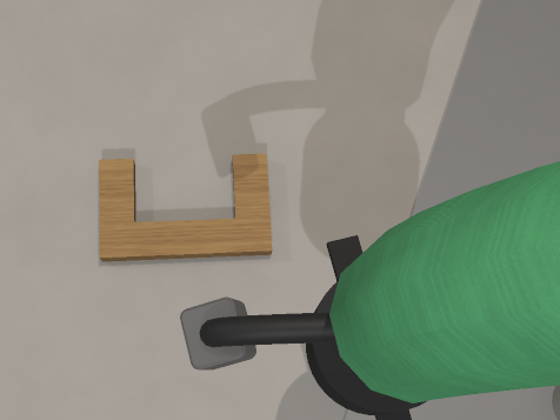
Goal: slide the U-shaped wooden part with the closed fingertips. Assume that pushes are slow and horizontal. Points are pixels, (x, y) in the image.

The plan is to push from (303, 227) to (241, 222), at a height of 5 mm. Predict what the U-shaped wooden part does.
It slides along with almost no turn.

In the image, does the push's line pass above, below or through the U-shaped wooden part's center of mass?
Through it

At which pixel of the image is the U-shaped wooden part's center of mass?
(185, 217)

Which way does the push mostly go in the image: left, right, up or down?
left
